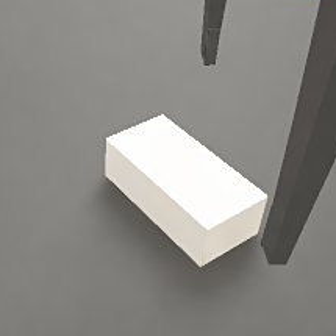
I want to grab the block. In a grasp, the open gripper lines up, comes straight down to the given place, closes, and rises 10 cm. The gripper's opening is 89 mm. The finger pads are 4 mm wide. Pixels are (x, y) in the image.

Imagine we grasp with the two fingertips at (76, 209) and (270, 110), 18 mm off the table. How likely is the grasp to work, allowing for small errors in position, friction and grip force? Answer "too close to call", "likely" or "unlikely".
too close to call
